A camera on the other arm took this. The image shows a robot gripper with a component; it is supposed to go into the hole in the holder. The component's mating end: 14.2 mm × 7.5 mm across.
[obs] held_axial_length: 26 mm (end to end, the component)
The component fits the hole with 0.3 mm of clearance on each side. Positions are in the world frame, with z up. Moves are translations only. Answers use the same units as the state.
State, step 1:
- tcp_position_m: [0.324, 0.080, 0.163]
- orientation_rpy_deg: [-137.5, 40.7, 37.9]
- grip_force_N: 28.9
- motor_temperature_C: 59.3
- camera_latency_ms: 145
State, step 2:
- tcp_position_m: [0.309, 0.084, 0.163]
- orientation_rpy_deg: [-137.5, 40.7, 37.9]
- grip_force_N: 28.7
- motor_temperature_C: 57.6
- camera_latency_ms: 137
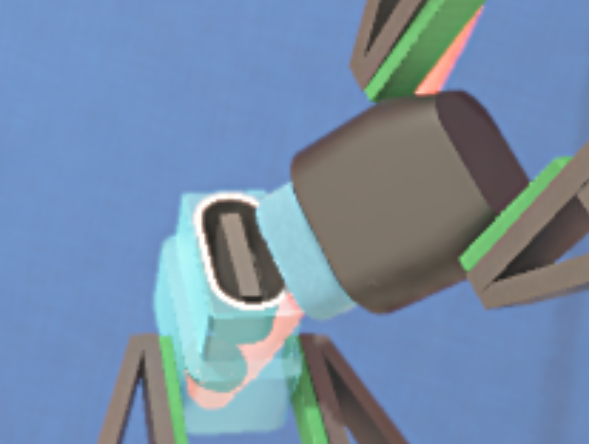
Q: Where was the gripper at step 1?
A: [0.324, 0.080, 0.163]
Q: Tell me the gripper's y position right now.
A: 0.084 m
